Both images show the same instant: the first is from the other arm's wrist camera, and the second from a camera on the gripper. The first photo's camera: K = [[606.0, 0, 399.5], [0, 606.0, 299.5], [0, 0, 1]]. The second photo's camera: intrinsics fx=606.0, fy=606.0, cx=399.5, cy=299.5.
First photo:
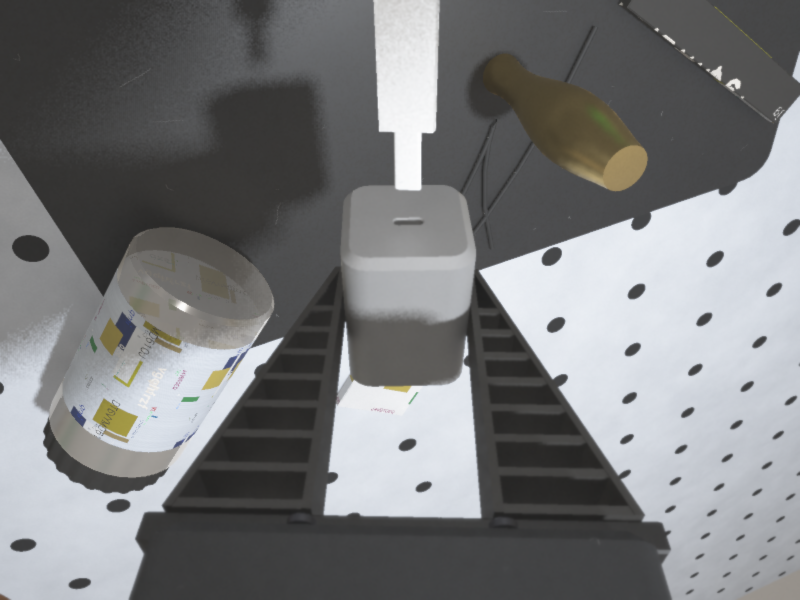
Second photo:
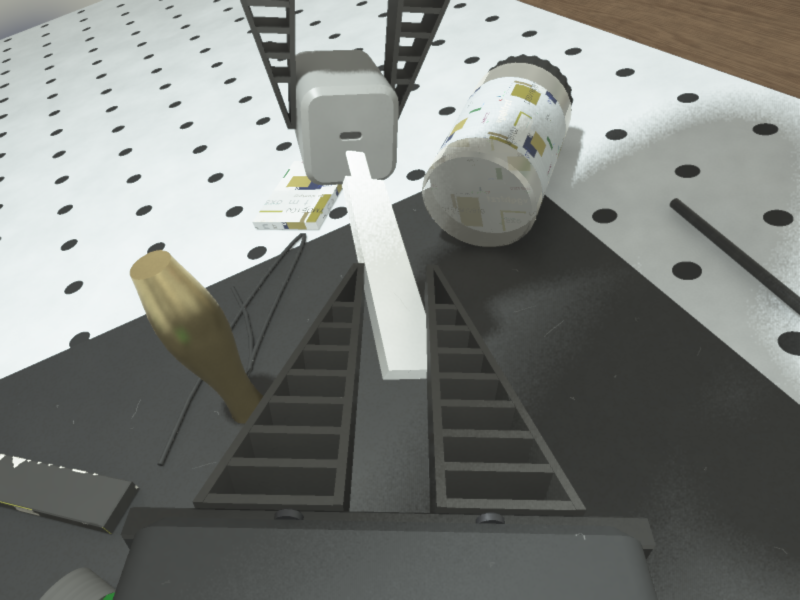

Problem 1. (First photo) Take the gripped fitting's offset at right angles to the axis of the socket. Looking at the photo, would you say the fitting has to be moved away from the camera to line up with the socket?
No
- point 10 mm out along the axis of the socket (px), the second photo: (356, 147)
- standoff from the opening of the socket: 7 mm
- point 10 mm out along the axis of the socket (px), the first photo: (409, 186)
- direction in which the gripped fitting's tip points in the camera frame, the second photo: [-0.22, -0.80, 0.56]
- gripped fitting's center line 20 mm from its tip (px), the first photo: (407, 102)
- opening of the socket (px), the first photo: (408, 221)
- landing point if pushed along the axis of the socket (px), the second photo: (351, 144)
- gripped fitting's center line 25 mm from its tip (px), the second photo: (369, 208)
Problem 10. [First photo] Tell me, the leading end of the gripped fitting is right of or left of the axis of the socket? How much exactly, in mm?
0 mm
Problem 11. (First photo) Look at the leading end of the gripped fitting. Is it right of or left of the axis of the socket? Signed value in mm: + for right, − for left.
0
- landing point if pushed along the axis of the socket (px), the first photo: (407, 214)
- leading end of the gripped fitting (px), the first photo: (407, 188)
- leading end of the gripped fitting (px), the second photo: (355, 153)
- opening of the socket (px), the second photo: (350, 136)
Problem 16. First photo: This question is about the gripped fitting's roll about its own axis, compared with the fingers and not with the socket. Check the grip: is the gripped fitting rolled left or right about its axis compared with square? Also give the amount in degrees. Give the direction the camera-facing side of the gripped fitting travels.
19° left
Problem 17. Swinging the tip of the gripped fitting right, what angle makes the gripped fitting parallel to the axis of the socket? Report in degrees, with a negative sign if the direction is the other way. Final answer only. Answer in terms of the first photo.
-1
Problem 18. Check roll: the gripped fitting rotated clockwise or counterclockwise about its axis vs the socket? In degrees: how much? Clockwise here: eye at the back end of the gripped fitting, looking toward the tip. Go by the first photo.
14° clockwise
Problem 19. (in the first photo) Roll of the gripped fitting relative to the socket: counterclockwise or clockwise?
clockwise
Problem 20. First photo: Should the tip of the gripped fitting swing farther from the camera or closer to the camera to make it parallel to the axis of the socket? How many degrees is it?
18° farther
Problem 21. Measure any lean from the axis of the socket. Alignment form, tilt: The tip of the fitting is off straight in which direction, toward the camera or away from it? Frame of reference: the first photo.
The tip is off straight by 18° toward the camera.
